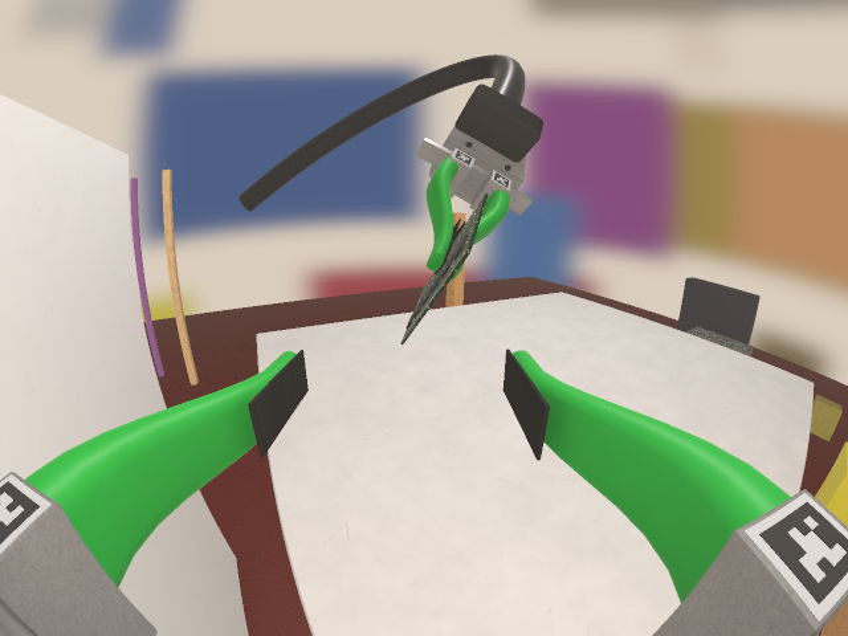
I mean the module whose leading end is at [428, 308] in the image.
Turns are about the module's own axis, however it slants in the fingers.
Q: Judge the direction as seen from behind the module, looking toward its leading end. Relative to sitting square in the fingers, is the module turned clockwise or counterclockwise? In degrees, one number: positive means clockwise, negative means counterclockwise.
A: 3
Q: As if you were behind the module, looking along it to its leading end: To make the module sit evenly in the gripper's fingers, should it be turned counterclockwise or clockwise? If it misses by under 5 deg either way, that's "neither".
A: neither
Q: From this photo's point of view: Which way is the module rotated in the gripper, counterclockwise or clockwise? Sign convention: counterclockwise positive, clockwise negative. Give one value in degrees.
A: 3
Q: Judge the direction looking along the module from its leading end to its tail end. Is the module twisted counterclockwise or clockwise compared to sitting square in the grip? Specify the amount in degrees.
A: 3 deg counterclockwise
